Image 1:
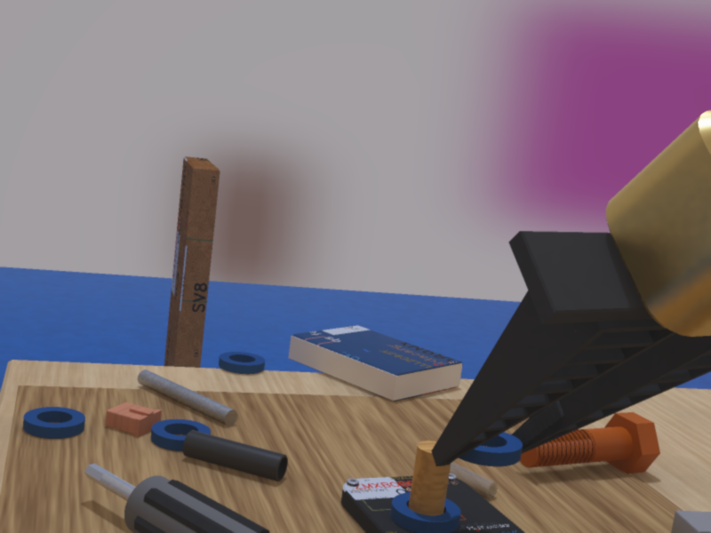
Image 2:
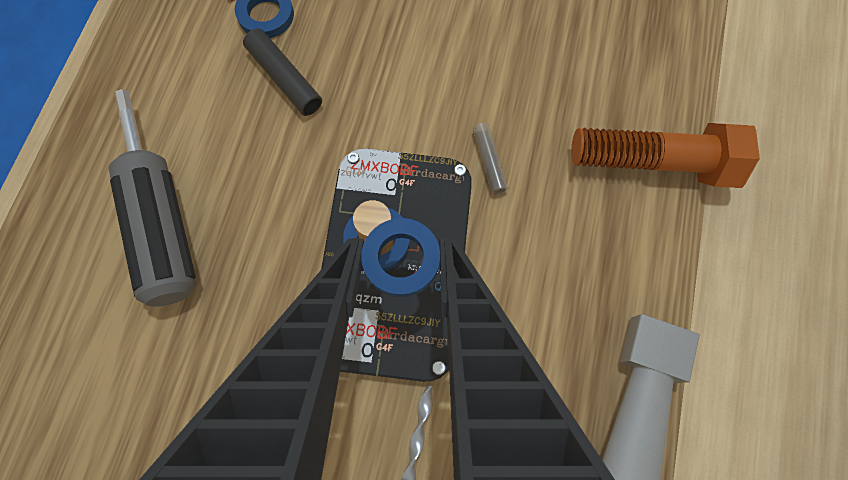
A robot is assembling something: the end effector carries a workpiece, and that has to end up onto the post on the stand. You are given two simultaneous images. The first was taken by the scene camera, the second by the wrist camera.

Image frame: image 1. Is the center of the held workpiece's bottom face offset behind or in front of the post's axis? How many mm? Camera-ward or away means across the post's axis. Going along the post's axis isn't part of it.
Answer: in front, 5 mm
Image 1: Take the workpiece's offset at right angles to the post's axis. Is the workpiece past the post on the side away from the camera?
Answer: No
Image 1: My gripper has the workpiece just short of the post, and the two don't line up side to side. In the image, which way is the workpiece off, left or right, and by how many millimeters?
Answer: Right, 18 mm
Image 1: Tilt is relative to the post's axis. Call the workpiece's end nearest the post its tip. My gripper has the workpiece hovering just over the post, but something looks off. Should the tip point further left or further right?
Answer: Further left.
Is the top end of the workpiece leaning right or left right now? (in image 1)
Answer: Left
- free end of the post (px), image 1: (435, 447)
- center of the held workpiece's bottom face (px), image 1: (484, 453)
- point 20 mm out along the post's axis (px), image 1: (442, 395)
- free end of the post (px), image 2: (372, 218)
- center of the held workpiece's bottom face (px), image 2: (401, 259)
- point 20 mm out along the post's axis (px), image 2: (367, 198)
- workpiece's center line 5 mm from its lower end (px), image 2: (400, 255)
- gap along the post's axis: 3 mm
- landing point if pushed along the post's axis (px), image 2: (401, 261)
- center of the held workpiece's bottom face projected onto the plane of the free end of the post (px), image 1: (483, 461)
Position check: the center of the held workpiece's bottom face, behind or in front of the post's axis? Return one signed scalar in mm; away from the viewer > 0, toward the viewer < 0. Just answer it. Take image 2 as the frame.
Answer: -17
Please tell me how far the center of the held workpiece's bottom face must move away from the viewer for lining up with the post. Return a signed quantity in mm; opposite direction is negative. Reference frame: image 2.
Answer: 17
